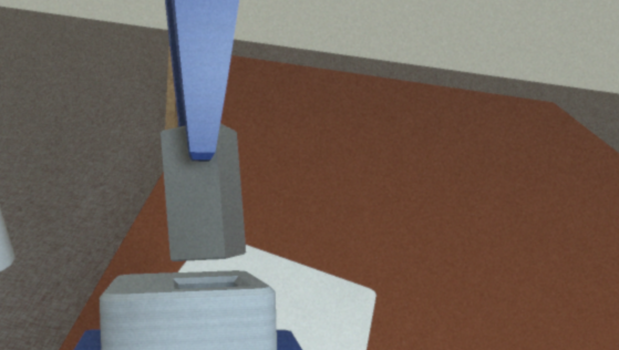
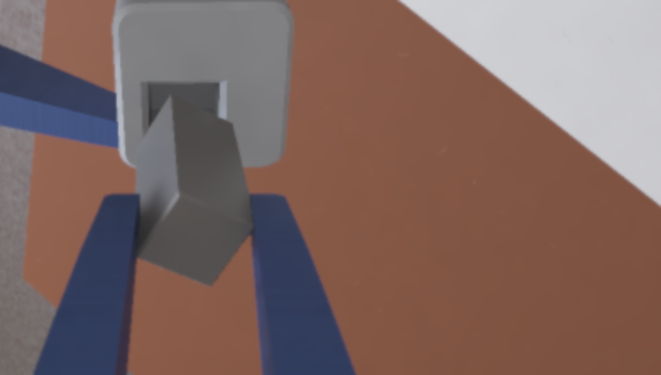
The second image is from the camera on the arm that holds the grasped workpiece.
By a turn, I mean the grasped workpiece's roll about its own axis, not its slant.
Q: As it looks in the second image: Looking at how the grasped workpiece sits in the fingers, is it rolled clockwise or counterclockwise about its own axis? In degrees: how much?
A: Clockwise, 30.0°
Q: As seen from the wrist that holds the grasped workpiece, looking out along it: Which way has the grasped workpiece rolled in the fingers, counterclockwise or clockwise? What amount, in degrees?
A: Clockwise, 30.0°
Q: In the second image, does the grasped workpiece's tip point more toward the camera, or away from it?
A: Away
